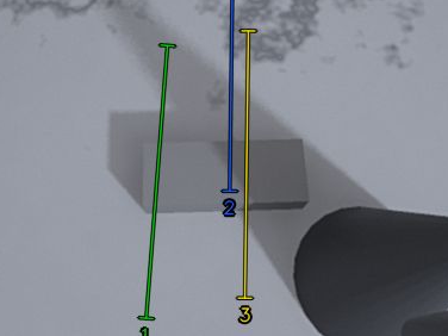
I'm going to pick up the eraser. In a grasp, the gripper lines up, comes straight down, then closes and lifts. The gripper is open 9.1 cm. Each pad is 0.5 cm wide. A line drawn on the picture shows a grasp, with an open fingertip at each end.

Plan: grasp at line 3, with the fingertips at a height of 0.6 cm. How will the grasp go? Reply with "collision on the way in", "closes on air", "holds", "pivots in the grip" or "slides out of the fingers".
holds
